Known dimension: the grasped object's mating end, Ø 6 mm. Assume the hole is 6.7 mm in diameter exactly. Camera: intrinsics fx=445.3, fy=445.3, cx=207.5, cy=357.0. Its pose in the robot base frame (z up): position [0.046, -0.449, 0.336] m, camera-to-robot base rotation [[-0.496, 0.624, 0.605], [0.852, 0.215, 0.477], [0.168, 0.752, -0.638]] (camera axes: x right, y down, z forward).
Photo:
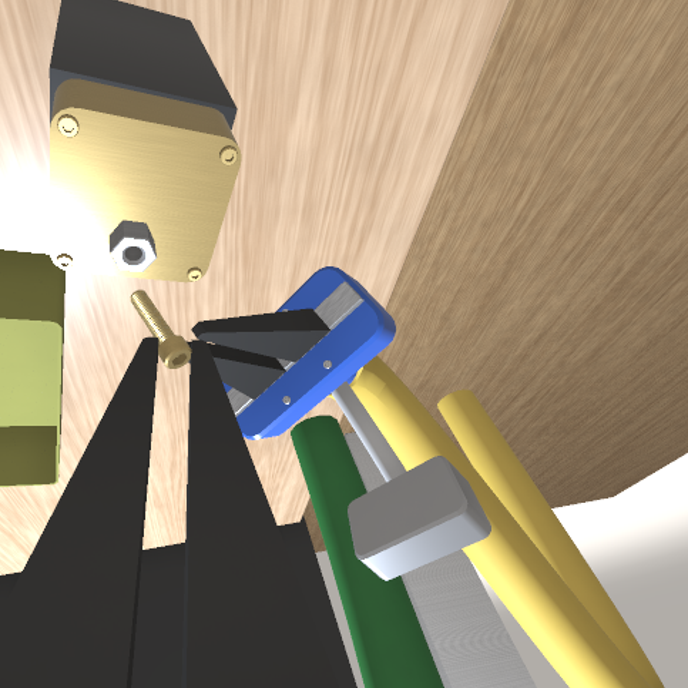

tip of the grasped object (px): (137, 296)
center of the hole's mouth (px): (133, 255)
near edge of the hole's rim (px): (133, 248)
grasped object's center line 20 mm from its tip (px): (164, 335)
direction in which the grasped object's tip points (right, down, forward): [-0.49, -0.69, 0.53]
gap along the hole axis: 25 mm
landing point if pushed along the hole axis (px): (133, 252)
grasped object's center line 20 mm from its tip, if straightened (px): (142, 339)

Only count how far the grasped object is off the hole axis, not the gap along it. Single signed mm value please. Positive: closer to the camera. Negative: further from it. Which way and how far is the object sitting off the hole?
2

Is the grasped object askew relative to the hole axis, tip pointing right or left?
left

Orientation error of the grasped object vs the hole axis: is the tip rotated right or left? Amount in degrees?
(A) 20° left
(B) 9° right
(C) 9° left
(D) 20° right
A

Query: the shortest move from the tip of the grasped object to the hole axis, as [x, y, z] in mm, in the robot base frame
[1.4, 0.8, 0.0]

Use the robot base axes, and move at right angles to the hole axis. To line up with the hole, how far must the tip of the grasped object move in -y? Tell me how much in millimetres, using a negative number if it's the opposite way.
-1

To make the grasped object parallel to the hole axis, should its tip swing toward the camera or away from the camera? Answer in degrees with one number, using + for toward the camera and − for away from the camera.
-2
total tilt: 20°
